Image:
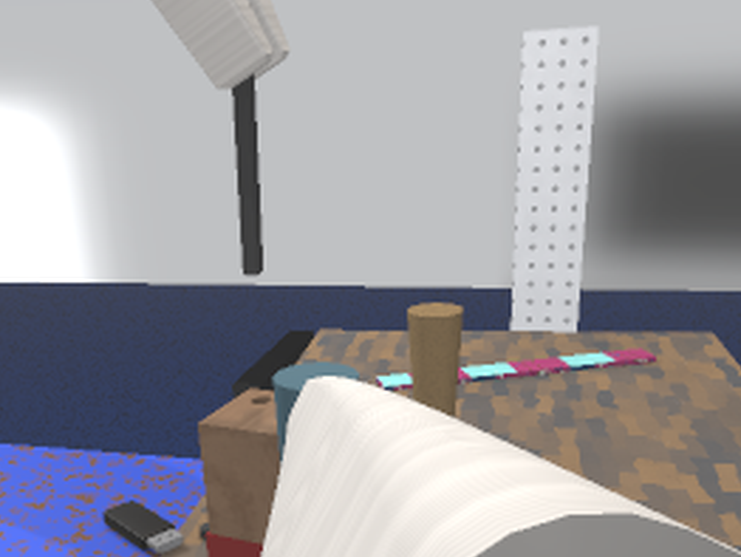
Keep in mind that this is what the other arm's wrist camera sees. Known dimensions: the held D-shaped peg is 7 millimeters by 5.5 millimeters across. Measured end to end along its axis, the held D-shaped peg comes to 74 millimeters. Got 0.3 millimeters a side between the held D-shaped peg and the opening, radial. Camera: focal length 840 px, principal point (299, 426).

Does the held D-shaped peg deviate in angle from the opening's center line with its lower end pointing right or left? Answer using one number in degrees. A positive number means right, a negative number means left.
-1
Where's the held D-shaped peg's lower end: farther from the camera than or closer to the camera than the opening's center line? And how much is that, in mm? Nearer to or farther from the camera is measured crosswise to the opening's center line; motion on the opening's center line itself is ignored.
Hard to tell from this view: probably between 6.0 mm closer and 6.0 mm farther. A closer look or another angle would help.
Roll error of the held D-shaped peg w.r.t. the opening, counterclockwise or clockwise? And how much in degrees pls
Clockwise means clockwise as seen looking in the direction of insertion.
Can't tell exactly from this view: probably between 0° and 58° counterclockwise. I'd look again from closer, or from another side.
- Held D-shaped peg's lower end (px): (254, 273)
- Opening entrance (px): (262, 400)
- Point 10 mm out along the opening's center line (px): (260, 371)
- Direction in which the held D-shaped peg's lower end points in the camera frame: [0.03, 0.90, 0.44]
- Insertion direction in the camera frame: [0.06, 0.92, 0.38]
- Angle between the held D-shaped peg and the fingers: 30°
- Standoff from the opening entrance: 42.1 mm
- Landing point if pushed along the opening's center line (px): (263, 400)
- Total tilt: 4°
